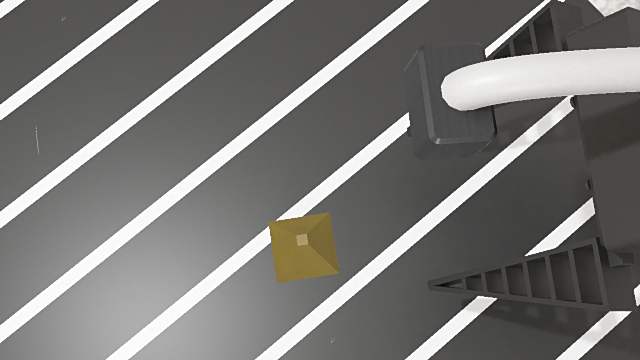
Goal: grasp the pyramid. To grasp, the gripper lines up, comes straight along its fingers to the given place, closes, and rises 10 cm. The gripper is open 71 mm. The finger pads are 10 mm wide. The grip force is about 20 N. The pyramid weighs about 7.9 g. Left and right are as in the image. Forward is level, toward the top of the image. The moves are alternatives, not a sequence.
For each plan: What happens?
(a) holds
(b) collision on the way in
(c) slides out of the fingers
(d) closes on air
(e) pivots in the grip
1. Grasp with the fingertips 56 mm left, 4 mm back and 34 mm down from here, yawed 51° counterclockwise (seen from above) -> c
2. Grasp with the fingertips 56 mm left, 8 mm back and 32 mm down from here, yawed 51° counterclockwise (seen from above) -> c
